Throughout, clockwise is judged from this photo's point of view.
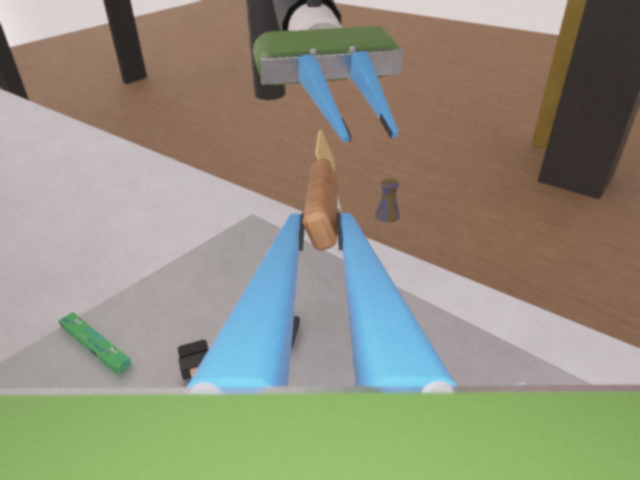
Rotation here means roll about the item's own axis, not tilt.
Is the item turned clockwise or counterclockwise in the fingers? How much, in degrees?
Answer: counterclockwise, 21.8°
